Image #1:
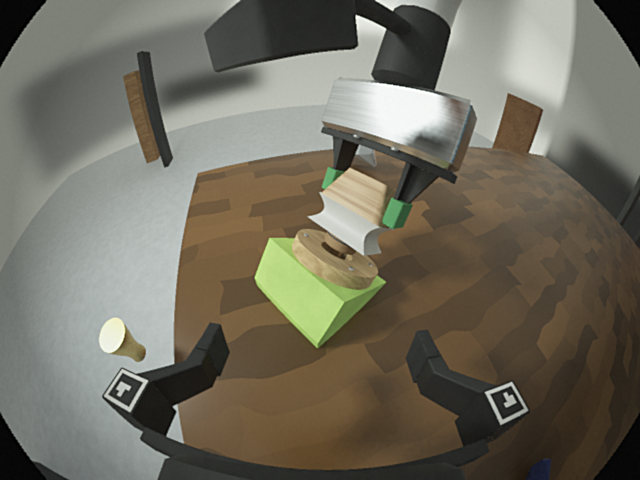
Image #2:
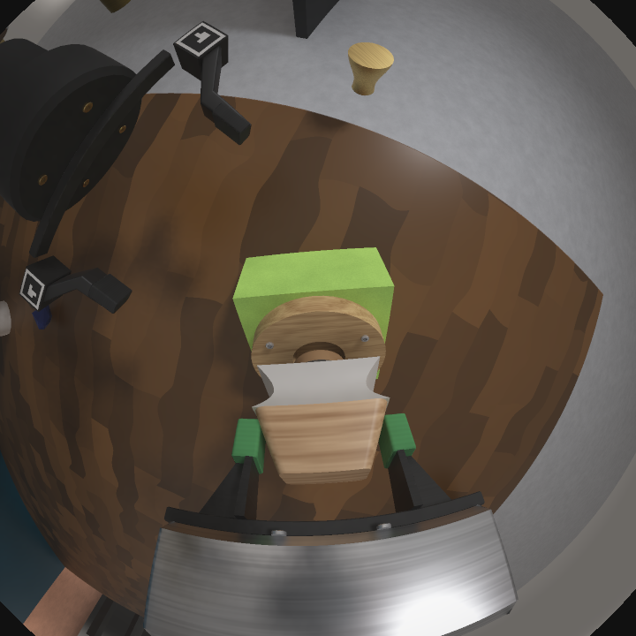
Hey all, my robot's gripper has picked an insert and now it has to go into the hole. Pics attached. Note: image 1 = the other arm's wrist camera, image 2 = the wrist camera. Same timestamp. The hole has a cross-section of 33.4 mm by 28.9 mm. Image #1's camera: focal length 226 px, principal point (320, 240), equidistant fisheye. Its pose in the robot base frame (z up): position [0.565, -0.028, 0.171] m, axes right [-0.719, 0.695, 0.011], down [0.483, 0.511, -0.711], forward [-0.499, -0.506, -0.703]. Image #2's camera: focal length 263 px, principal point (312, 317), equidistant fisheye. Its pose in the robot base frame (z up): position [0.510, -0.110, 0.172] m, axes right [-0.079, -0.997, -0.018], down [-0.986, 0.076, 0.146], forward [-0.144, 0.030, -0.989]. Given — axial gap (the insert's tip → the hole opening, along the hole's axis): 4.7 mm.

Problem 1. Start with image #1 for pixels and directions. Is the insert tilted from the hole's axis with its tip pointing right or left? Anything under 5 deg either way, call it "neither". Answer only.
neither
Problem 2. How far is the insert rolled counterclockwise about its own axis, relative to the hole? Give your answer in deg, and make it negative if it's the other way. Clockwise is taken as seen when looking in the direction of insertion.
0
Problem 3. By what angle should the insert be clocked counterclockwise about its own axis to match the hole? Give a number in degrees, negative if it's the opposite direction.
0
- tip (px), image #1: (339, 246)
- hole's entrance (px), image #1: (336, 250)
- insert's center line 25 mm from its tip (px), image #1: (353, 219)
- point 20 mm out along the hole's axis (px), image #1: (347, 229)
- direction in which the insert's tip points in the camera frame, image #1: [-0.42, 0.86, 0.30]
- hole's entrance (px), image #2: (319, 359)
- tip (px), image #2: (319, 366)
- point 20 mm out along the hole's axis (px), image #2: (320, 390)
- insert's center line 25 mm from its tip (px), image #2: (321, 407)
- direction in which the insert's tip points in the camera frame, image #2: [-0.03, -0.68, 0.73]
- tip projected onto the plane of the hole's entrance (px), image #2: (318, 359)
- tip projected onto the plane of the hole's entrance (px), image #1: (337, 250)
